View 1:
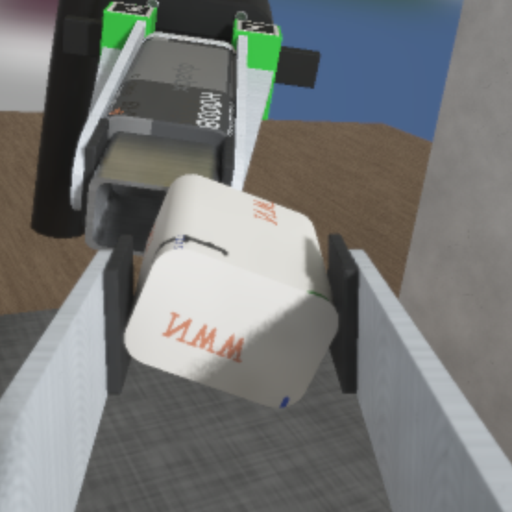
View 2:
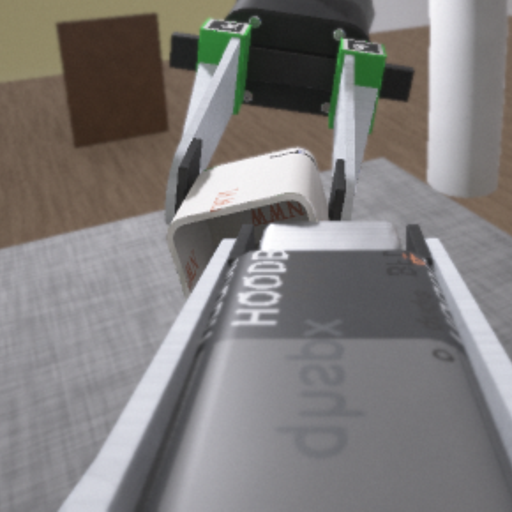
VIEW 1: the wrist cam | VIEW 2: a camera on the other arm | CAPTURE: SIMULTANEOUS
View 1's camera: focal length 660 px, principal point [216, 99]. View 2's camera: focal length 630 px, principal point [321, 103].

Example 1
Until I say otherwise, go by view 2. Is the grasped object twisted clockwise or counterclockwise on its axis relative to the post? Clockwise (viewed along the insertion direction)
clockwise
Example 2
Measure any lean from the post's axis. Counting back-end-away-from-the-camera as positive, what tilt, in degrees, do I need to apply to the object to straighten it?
5 degrees
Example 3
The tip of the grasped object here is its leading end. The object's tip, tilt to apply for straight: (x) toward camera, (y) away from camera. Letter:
x
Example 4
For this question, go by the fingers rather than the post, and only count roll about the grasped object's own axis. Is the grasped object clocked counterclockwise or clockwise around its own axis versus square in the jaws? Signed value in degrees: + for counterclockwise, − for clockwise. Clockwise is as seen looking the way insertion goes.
-23
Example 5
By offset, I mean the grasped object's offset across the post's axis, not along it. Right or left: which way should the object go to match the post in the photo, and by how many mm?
Right, 16.9 mm
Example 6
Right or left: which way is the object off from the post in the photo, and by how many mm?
Left, 16.9 mm
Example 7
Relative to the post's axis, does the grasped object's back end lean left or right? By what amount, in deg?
left, 1°
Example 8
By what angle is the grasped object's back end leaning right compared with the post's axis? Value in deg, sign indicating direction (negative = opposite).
-1
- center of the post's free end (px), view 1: [149, 221]
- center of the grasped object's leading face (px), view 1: [230, 240]
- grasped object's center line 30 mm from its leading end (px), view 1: [230, 328]
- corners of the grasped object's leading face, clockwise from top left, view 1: [177, 166], [322, 221], [279, 309], [139, 259]
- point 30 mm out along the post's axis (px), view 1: [127, 314]
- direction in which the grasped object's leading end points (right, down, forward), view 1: [0.01, -0.27, 0.96]
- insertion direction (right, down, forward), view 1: [0.03, -0.35, 0.94]
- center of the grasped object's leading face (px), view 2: [248, 254]
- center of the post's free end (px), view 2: [330, 263]
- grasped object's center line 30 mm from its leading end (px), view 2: [262, 199]
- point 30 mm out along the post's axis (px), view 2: [330, 215]
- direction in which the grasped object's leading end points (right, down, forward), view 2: [0.00, 0.23, -0.97]
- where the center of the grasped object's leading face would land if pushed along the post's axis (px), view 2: [245, 261]
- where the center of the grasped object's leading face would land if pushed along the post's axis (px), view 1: [230, 230]
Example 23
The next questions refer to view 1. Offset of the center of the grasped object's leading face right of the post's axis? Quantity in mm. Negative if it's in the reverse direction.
+17.0
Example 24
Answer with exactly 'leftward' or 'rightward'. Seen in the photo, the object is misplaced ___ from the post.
rightward
